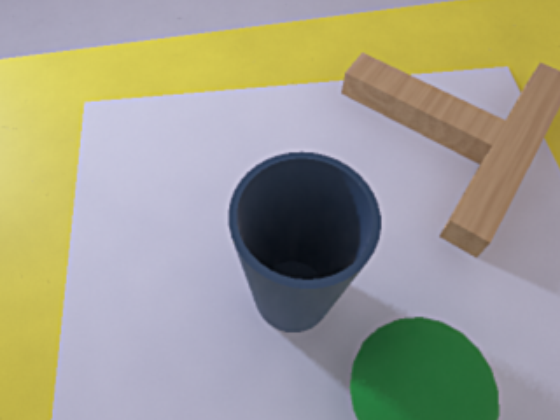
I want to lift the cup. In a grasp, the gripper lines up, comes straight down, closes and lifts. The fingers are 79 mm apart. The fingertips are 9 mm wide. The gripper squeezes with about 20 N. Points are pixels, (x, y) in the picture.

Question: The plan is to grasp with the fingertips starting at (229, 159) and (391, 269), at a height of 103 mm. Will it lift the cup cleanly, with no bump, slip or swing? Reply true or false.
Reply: false
